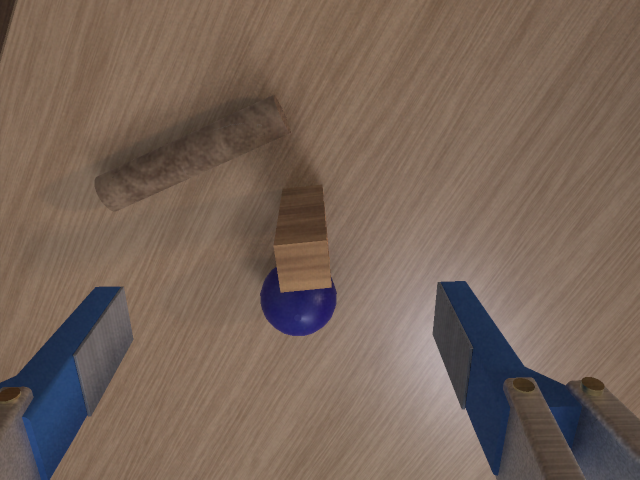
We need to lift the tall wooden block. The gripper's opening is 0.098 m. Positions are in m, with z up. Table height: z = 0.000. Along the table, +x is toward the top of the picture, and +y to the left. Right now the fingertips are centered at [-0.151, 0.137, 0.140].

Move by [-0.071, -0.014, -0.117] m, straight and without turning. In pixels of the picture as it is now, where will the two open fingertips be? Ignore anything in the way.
[236, 311] and [403, 309]

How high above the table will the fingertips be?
0.023 m

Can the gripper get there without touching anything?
Yes

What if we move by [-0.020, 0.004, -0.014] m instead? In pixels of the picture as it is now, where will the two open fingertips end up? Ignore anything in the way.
[139, 340] and [411, 335]

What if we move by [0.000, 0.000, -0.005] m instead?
[133, 306] and [431, 301]

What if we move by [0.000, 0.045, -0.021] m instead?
[22, 283] and [297, 279]

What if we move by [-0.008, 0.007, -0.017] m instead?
[128, 308] and [403, 304]
